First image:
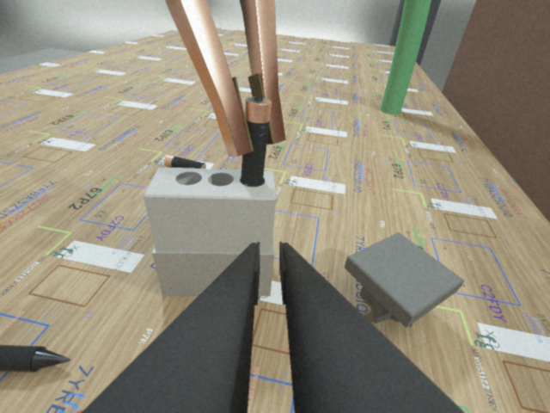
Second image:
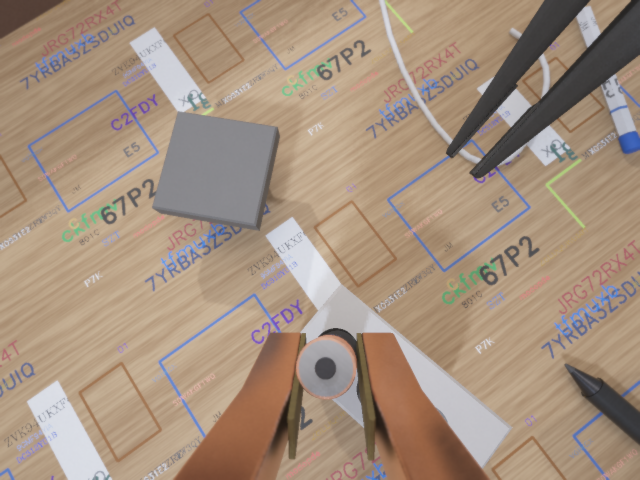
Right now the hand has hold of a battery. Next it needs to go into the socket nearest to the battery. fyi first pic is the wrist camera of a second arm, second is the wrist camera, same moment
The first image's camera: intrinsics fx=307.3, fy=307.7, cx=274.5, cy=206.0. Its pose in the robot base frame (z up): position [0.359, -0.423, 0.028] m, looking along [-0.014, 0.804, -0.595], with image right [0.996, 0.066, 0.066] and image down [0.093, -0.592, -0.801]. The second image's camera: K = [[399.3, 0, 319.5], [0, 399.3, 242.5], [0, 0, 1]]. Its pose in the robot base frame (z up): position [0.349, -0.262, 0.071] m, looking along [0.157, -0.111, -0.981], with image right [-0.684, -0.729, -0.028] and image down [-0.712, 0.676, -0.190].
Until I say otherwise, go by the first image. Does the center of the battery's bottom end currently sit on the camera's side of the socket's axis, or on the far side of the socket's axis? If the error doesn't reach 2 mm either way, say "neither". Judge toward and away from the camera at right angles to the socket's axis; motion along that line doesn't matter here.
neither
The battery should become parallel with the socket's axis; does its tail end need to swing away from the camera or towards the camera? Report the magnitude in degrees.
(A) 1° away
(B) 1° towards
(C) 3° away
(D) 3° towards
D
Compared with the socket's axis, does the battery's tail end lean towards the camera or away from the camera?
Away
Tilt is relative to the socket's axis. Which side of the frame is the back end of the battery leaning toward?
Right
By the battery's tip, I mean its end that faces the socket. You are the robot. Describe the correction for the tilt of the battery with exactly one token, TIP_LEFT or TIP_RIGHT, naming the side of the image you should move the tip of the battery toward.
TIP_RIGHT
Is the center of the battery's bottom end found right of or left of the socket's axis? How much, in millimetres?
Left, 0.4 mm
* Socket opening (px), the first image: (252, 180)
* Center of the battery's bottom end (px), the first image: (251, 179)
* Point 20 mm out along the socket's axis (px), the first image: (253, 151)
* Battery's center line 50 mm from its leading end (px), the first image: (258, 100)
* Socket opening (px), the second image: (335, 351)
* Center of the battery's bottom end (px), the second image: (337, 351)
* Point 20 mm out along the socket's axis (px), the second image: (336, 356)
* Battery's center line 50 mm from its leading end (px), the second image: (325, 367)
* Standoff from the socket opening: 0.6 mm
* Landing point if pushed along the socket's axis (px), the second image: (337, 350)
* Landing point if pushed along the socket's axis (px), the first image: (251, 180)
